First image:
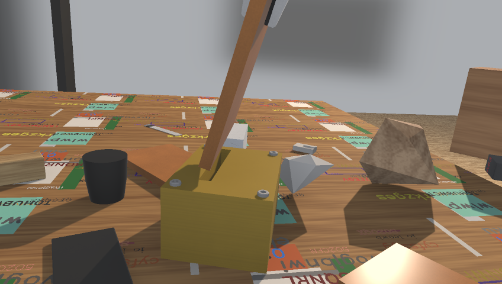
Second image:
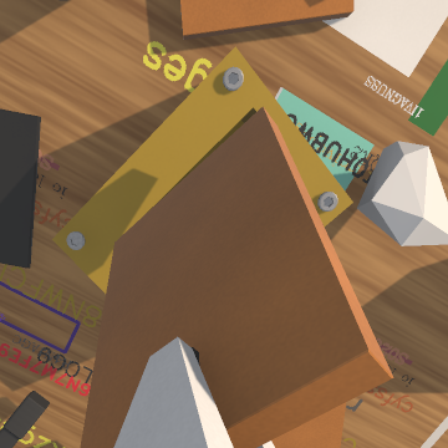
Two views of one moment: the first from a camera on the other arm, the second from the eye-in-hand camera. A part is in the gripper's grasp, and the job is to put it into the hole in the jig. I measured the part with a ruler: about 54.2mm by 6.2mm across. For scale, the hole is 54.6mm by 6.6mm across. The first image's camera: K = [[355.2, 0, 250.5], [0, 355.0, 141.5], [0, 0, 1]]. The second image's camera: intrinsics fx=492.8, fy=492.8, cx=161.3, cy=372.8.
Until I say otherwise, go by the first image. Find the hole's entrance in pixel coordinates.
x=216, y=163
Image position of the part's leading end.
x=217, y=143
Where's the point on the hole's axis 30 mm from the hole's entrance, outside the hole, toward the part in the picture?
x=219, y=112
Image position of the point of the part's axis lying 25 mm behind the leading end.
x=230, y=106
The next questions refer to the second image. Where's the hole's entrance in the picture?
x=188, y=187
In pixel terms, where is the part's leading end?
x=189, y=188
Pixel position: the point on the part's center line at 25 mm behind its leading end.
x=191, y=232
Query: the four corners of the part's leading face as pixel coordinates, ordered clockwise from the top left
x=114, y=242, x=262, y=105, x=277, y=125, x=129, y=255
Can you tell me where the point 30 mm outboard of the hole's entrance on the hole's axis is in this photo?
x=189, y=192
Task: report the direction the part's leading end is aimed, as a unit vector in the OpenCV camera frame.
[0.02, -0.69, 0.72]
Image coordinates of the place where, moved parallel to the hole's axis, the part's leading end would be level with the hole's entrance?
x=188, y=187
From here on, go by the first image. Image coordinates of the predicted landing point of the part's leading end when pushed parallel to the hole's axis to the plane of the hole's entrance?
x=216, y=162
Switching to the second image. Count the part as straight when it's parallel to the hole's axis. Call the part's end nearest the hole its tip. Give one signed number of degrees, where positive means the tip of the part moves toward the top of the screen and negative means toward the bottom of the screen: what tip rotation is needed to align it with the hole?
-21
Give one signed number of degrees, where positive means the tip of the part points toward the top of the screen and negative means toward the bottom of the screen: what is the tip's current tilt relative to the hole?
21
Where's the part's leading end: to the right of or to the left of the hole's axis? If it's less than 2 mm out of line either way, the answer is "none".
none
